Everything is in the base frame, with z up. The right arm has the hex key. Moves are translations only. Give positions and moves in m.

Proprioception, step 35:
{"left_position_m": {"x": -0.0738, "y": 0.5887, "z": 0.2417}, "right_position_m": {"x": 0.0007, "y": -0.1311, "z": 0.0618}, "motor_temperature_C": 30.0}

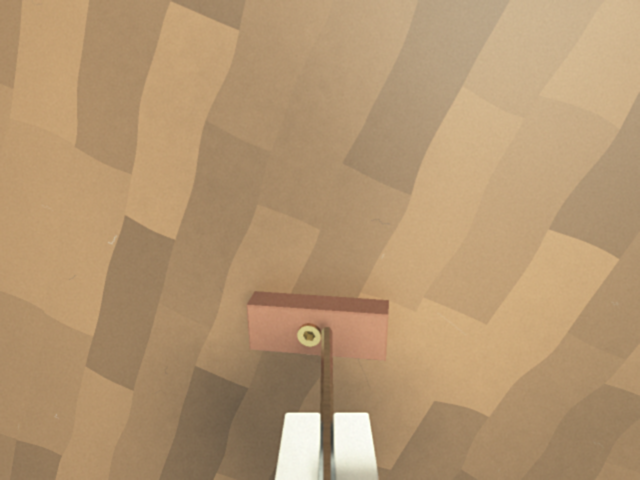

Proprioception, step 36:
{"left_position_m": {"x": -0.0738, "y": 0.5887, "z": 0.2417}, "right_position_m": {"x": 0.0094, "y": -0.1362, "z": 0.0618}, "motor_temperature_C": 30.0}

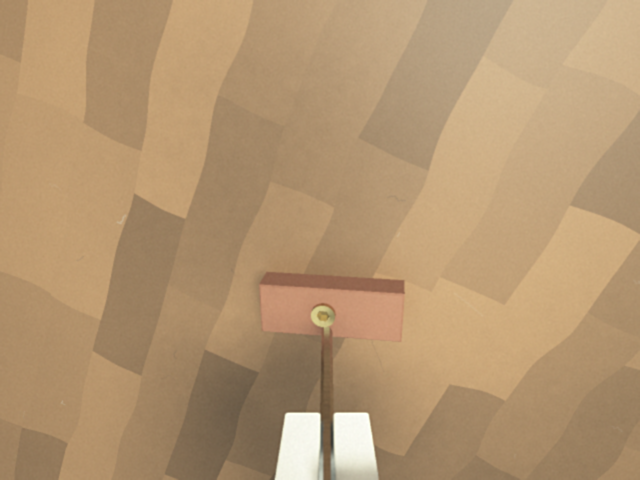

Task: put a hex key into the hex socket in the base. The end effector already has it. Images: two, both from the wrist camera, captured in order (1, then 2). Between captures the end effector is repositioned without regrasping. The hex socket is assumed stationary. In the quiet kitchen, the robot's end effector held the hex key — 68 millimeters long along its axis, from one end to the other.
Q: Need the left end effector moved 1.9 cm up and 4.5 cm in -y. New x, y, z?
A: {"x": -0.0738, "y": 0.5437, "z": 0.2607}
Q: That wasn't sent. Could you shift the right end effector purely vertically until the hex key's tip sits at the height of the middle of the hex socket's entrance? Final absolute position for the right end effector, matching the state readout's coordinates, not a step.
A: {"x": 0.0094, "y": -0.1362, "z": 0.0576}
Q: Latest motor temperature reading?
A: 30.0 C
